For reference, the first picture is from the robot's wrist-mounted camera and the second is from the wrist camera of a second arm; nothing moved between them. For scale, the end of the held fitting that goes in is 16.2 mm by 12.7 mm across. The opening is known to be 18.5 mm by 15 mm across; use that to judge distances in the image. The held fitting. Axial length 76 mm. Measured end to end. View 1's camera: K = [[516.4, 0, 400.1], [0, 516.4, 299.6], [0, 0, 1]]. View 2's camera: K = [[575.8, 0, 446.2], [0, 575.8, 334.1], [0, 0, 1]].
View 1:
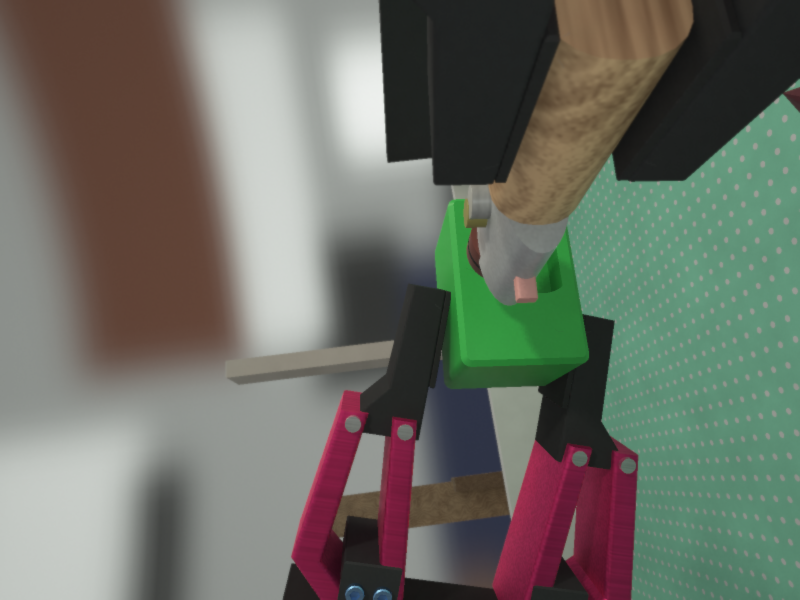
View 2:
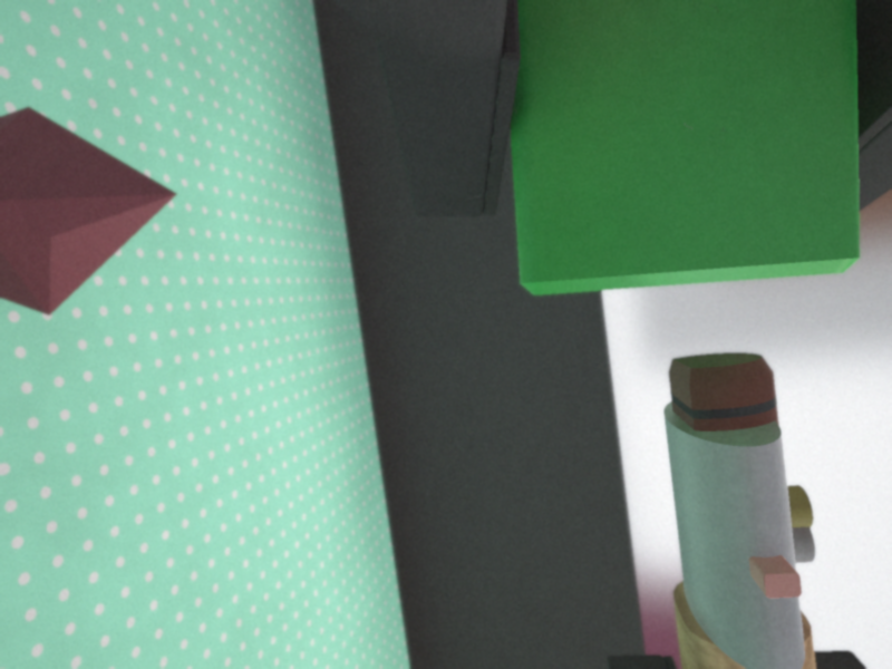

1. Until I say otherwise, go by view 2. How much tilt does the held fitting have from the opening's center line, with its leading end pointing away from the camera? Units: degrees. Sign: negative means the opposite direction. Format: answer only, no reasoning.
0

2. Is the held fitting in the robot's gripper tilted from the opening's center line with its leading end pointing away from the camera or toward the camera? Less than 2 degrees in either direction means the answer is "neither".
neither

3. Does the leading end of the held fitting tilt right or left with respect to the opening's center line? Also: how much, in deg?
left, 4 degrees

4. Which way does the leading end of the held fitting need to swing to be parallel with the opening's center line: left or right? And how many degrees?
right, 4 degrees

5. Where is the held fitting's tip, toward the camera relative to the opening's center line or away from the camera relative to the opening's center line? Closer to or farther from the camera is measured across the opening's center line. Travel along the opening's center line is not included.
toward

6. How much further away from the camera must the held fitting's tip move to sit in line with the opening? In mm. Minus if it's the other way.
1

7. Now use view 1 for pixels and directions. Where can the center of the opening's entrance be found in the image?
(538,262)

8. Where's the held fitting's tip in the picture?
(497,255)

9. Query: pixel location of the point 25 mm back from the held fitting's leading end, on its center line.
(518,207)

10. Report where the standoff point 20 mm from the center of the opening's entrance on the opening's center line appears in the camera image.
(564,228)

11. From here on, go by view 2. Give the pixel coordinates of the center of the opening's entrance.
(597,286)

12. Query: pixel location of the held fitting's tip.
(709,359)

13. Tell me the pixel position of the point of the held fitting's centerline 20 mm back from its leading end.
(723,492)

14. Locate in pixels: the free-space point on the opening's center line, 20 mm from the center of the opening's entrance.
(604,412)

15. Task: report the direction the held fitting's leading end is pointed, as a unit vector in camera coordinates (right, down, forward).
[-0.14, -0.99, -0.05]

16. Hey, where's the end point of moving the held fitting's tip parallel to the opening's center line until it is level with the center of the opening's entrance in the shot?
(705,278)

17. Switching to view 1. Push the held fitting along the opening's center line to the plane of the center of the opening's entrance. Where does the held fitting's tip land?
(487,274)
